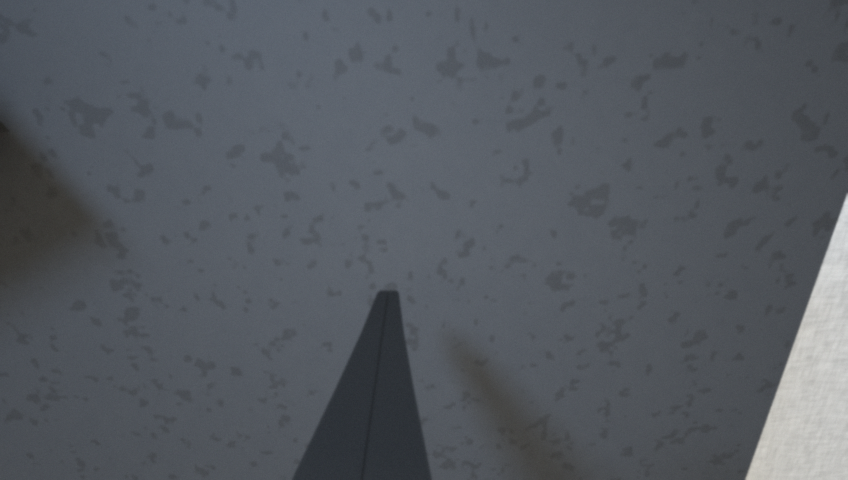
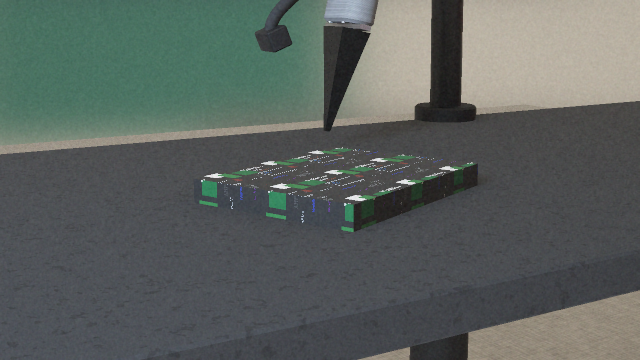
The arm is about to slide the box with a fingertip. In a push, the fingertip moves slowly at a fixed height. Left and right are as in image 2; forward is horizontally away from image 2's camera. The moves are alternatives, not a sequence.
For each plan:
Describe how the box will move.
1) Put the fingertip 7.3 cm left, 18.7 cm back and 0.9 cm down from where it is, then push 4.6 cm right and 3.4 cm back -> It slides along with almost no turn.
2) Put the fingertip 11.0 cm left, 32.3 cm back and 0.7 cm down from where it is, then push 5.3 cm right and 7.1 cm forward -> It slides, and turns clockwise by about 15° (seen from above).
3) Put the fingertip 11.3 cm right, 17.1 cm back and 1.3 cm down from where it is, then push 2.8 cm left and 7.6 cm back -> It slides, and turns clockwise by about 20° (seen from above).
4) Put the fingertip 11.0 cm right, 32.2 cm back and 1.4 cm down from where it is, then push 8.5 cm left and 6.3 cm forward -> It slides along with almost no turn.
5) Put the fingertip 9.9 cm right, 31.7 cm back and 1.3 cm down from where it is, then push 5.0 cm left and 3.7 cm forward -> It slides along with almost no turn.
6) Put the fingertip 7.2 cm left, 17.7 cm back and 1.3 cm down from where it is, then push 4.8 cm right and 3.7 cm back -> It slides along with almost no turn.
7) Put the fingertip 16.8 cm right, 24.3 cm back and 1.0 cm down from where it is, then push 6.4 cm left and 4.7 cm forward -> It slides, and turns counterclockwise by about 15° (seen from above).
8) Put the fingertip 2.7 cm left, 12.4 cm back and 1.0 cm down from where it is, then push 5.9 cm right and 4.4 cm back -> It slides, and turns clockwise by about 20° (seen from above).
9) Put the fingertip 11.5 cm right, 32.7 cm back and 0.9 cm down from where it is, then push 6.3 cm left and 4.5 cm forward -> It slides along with almost no turn.
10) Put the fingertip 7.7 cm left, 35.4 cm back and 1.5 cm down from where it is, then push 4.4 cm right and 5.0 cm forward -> It slides along with almost no turn.
